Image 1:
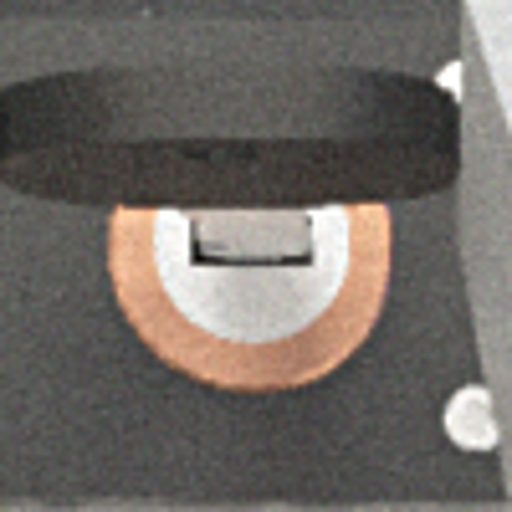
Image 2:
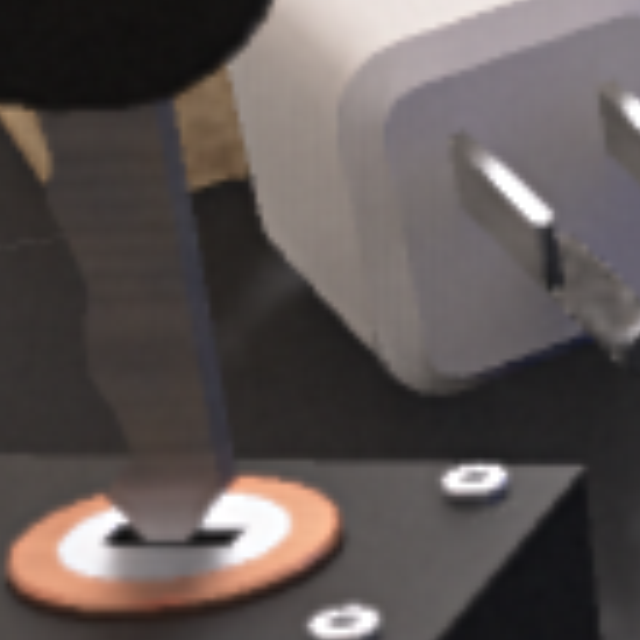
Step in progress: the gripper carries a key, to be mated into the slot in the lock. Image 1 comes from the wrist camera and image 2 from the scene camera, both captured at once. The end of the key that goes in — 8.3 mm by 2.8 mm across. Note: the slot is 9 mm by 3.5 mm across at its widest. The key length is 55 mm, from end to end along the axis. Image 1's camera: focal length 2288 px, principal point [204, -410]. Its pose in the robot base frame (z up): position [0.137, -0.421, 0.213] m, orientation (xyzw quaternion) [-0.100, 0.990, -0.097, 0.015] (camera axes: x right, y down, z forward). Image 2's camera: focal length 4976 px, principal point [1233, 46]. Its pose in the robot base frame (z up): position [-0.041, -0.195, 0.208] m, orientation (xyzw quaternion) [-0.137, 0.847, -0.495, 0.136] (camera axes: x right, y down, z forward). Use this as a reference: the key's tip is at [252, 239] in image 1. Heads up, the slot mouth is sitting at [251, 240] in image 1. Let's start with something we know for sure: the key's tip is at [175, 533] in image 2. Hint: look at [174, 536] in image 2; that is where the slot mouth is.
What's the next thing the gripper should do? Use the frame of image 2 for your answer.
Tilt the key's tail end 2° to the right, pivoting on its tip. Then guide it straight in.
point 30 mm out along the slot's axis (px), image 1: [256, 175]
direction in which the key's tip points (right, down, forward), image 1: [0.05, 0.39, 0.92]
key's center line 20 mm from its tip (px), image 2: [123, 233]
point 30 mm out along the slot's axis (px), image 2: [117, 82]
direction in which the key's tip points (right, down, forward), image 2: [0.10, 0.96, 0.28]
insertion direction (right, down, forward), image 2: [0.06, 0.96, 0.28]
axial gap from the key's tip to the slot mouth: 0.2 mm
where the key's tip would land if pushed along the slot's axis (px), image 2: [175, 536]
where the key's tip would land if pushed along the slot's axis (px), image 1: [252, 239]
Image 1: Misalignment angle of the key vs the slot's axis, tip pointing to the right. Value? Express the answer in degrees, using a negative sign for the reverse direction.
3
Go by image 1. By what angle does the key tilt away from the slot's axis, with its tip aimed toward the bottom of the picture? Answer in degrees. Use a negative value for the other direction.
0
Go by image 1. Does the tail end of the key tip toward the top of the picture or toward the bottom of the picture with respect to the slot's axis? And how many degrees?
0°
